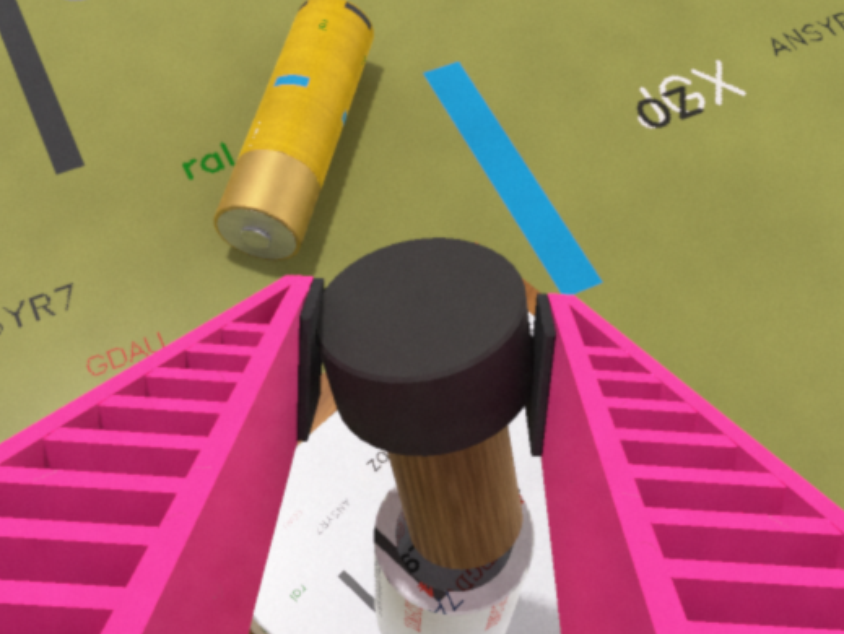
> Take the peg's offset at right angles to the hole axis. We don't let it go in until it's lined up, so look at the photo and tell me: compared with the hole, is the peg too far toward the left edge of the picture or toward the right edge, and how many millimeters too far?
Toward the right edge, 1 mm
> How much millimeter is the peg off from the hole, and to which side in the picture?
1 mm to the right
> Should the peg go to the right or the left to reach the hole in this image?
The left
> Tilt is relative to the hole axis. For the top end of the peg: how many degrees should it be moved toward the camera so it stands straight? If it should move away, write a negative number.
+16°
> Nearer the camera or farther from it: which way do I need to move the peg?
Nearer the camera.
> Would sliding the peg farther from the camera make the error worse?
Yes
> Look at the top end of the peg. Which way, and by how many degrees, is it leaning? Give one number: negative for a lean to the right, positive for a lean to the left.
+14°
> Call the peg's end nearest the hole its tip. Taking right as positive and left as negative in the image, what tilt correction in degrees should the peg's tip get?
-14°
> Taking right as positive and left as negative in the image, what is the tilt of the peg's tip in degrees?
14°
